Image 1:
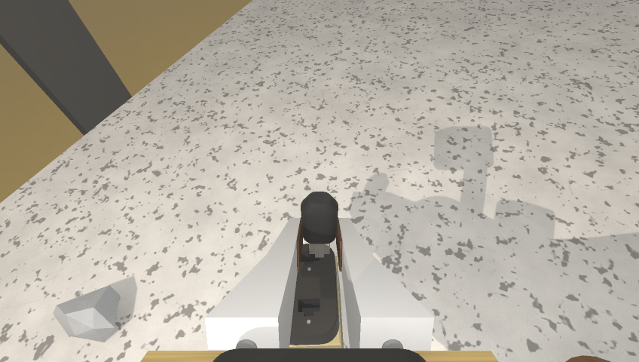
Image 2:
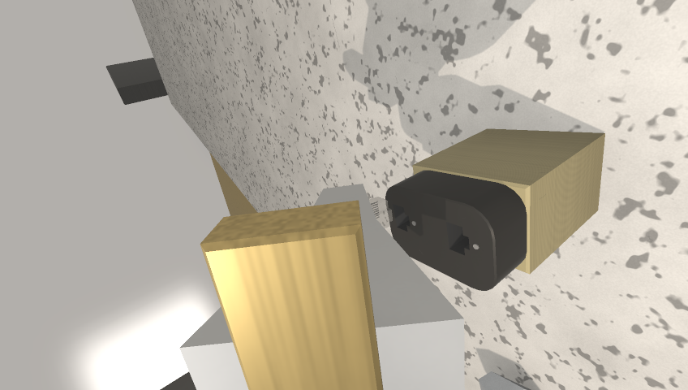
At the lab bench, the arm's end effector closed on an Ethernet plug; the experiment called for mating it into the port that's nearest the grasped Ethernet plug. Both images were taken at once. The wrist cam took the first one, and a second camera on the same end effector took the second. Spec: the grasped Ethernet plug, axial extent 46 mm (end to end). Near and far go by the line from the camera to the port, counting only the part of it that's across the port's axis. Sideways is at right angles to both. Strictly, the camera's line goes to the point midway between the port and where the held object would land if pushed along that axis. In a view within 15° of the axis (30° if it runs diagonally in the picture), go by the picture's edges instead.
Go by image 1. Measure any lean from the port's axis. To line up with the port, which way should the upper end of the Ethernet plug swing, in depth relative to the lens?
Toward the lens
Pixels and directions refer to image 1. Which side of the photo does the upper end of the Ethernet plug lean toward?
The right.
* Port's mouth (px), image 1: (309, 255)
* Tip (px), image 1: (319, 249)
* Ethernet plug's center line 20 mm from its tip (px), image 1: (319, 229)
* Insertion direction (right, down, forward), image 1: [0.09, 0.65, 0.75]
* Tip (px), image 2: (384, 211)
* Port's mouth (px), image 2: (400, 217)
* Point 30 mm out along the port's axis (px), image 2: (344, 249)
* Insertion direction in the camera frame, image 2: [0.80, -0.39, 0.45]
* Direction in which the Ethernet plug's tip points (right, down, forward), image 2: [0.85, -0.29, 0.44]
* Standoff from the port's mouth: 7.6 mm
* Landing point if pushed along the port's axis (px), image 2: (397, 203)
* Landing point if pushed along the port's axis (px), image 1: (320, 255)
